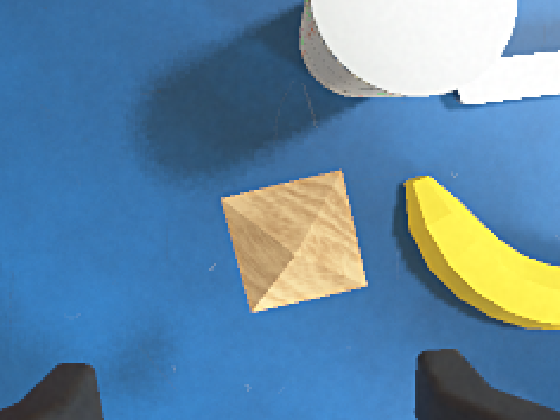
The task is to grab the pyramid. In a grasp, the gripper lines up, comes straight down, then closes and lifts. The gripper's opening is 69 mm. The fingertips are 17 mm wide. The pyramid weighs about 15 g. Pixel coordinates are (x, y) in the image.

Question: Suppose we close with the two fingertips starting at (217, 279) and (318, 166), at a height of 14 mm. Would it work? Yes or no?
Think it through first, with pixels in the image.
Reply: Way in: clear.
The fingers overlap it by 3 mm from their tips.
They meet a corner or a slope.
That's too steep for friction to hold.
Answer: No
